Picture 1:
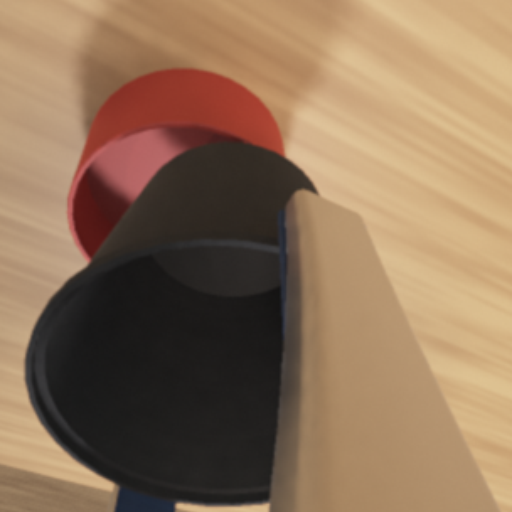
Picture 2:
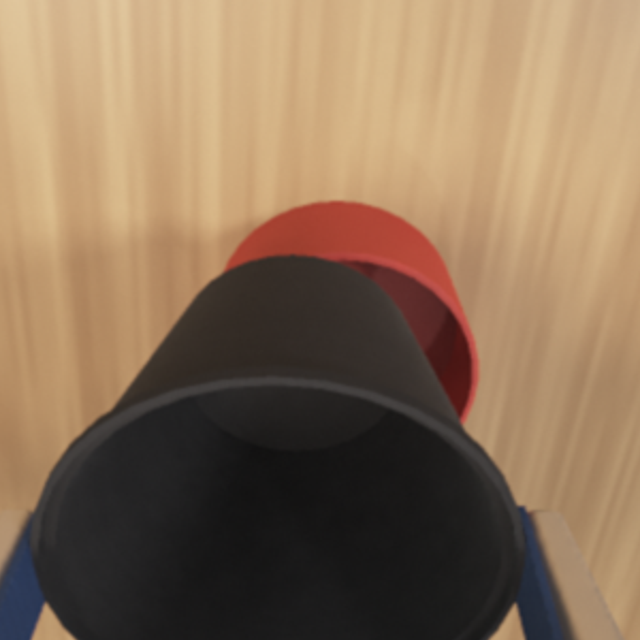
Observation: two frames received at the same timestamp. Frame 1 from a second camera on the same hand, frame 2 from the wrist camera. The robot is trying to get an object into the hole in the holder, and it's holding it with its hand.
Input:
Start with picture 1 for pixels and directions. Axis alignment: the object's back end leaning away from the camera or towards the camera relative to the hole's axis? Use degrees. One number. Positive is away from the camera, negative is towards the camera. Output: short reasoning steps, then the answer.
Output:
If it were straight, the object would be seen about 37° from end-on
It's seen about 35° from end-on
Its back end leans 37 - 35 = 2° towards the camera, so its leading end points away from the camera
So: -2
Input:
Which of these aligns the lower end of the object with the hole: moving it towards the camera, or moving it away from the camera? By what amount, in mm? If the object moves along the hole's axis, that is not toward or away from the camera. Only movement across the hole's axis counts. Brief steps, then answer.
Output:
Picture 1: leading end at (231, 225), hole at (182, 222)
Picture 2: leading end at (294, 360), hole at (340, 383)
Let g be the gap along the axis, d the offset away from picture 1's camera, and s the offset to the right in picture 1
s ≈ 11.4 mm
In picture 1 it looks -0.1 mm out along the axis: 0.61 g + 0.79 d - 0.05 s = -0.1
In picture 2 it looks -4.5 mm out along the axis: 0.53 g - 0.28 d - 0.8 s = -4.5
Solving: g = 6.4 mm, d = -4.4 mm
So: Away, 4.4 mm
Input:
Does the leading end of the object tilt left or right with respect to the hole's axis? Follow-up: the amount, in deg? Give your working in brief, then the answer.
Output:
Leading end at (231, 225)
30 mm back along its center line: (226, 316)
If it were straight, that would be at (235, 322)
The difference has a component of 9.3 px left
At about 5.35 px/mm, that's 9.3 / 5.35 = 1.7 mm
Its back end leans asin(1.7 / 30) = 3° that way, so its leading end points right
So: Right, 3 degrees
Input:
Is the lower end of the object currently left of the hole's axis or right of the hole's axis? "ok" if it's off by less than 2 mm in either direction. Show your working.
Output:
Leading end at (231, 225), hole at (182, 222)
Gap along the axis ≈ 6.5 mm
Pushed straight in, it lands at (231, 208)
Its miss has a component of 48.4 px right
Scale that way ≈ 4.25 px/mm
Offset = 48.4 / 4.25 = 11.4 mm
So: Right
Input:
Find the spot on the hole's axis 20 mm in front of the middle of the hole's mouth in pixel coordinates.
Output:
(178, 279)
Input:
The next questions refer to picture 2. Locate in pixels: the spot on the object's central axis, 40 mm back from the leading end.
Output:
(283, 526)
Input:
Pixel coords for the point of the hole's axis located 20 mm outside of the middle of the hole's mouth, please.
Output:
(344, 445)
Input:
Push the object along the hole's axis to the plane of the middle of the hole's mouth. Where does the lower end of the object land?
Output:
(295, 343)
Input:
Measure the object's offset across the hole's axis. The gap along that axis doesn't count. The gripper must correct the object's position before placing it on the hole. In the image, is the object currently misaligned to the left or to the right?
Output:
To the left
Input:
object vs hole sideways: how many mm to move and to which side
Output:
8.3 mm, right
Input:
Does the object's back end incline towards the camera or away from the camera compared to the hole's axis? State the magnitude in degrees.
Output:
Away, 4 degrees
